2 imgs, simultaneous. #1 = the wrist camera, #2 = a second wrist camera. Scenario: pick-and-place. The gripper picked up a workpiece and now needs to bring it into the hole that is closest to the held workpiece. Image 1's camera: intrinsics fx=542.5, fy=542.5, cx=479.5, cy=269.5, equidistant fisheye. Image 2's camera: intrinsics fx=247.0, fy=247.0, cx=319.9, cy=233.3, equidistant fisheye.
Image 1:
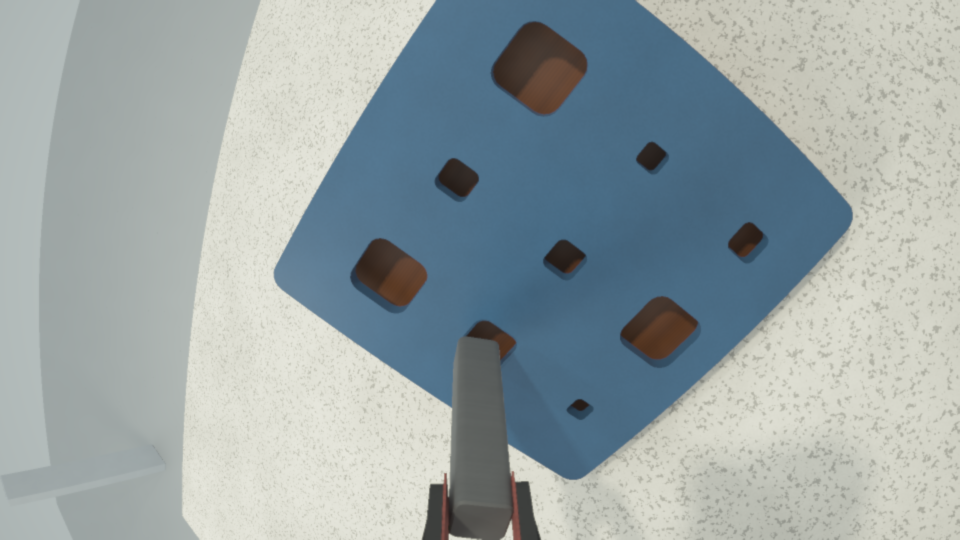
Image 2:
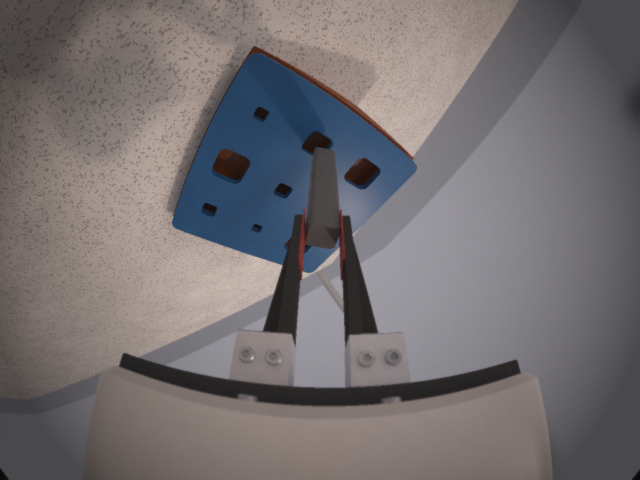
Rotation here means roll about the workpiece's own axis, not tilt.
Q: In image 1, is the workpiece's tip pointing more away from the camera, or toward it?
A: away
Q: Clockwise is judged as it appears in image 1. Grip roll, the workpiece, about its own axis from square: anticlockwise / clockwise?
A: clockwise
